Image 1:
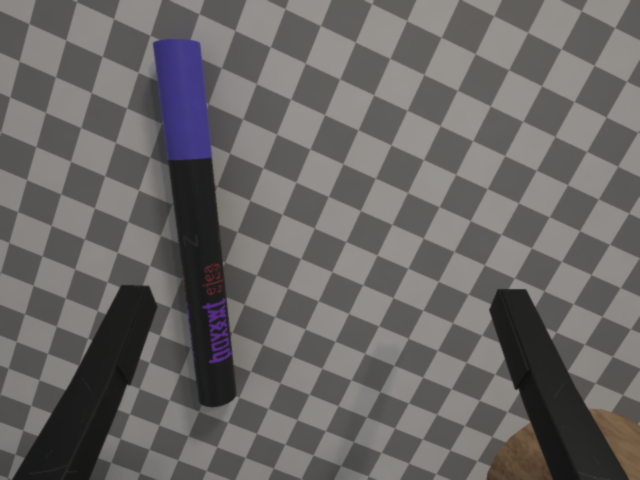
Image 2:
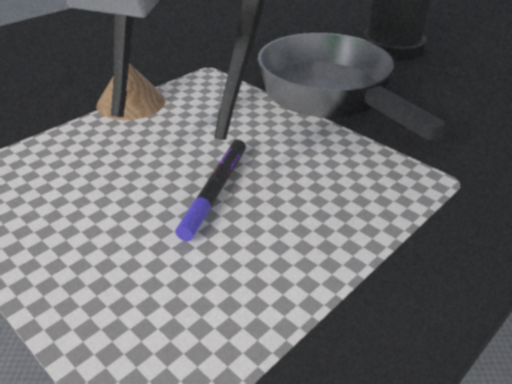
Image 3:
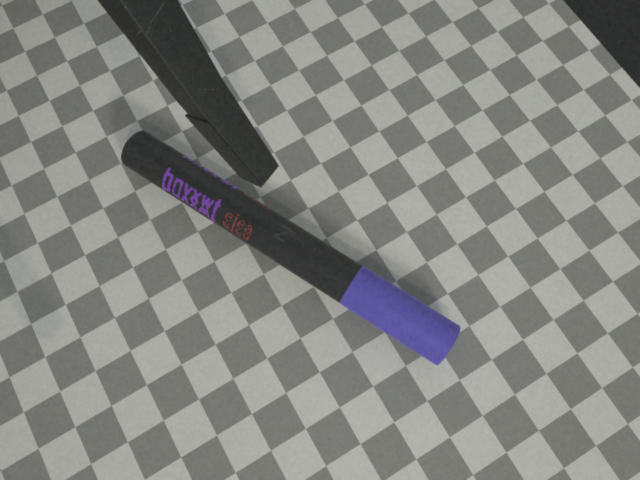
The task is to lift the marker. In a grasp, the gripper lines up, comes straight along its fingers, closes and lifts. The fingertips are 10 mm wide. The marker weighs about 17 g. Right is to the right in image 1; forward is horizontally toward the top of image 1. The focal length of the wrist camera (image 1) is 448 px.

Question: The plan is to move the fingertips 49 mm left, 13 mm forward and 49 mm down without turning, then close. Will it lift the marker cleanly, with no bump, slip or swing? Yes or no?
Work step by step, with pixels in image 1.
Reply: Open fingertips: (72, 220) and (323, 222)
Their height above the table: 7 mm
Way in: clear.
The fingers overlap it by 13 mm from their tips.
Width at the pads: 16 mm
Once gripped, the pads press on it head-on.
Weight: about 17 g
Center of mass: (199, 235)
The pads can hold that.
Answer: Yes
